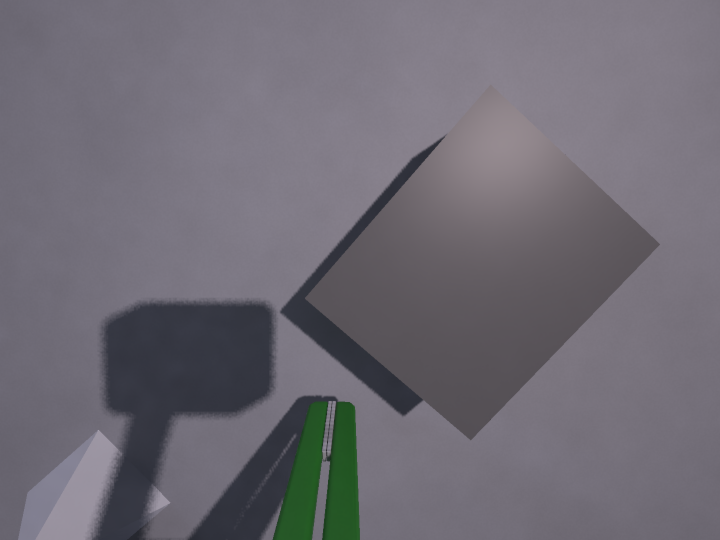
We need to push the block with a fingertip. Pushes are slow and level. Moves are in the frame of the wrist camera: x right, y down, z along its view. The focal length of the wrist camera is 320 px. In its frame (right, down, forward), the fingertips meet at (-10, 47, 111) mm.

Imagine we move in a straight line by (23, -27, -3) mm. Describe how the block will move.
It slides along with almost no turn.

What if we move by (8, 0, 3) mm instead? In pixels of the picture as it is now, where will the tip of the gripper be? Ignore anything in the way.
(356, 401)

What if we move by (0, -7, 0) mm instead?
(332, 383)

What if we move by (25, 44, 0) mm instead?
(405, 531)

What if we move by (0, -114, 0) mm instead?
(332, 76)
